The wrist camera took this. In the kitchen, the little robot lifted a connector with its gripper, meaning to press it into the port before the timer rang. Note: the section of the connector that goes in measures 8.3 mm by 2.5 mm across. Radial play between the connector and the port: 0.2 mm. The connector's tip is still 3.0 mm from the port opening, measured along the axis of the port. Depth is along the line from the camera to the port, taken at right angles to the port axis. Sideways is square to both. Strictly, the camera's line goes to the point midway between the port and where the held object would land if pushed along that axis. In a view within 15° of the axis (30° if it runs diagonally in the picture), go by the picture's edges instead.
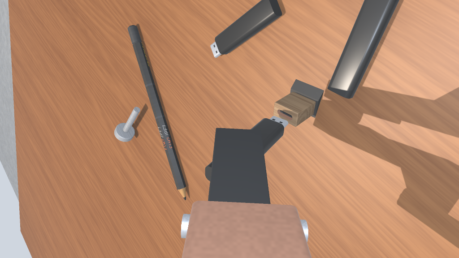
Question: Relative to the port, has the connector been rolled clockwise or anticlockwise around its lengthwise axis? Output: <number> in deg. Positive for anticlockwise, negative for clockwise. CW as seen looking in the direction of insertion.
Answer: 0
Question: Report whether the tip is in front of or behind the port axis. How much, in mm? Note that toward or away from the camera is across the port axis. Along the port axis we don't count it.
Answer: Behind, 1.3 mm
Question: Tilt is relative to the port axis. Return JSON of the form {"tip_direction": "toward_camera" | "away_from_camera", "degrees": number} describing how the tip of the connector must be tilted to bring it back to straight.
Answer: {"tip_direction": "toward_camera", "degrees": 10}
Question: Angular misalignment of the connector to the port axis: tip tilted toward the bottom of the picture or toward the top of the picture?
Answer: Up
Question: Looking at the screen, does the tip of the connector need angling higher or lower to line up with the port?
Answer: Lower
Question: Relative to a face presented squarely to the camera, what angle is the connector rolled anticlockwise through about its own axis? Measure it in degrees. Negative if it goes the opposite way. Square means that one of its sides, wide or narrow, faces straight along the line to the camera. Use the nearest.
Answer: 32
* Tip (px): [280, 120]
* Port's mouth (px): [284, 114]
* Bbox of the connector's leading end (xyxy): [272, 115, 288, 124]
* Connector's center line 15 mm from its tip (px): [264, 135]
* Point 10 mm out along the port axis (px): [271, 123]
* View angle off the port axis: 46°
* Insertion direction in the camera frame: [0.71, -0.42, 0.56]
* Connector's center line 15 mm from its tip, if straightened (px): [258, 134]
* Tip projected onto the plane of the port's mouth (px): [284, 117]
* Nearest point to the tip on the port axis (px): [280, 117]
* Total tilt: 11°
